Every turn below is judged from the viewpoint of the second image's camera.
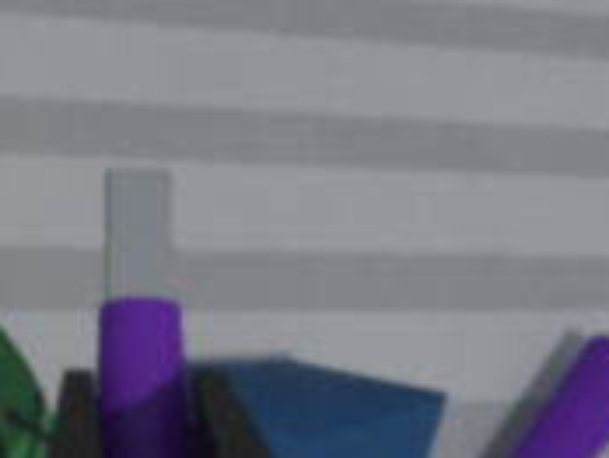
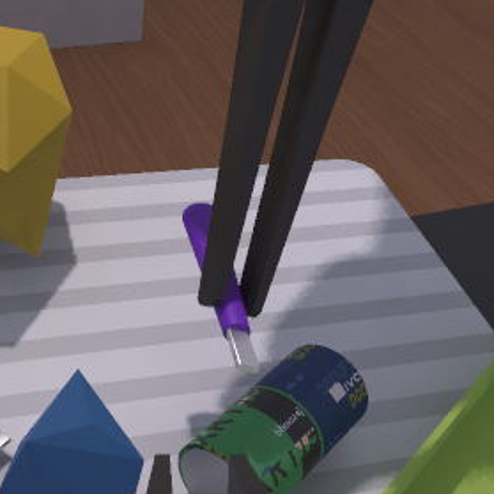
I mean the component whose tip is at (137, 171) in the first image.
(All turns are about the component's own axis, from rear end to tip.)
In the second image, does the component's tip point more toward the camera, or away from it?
toward

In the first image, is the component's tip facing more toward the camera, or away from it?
away
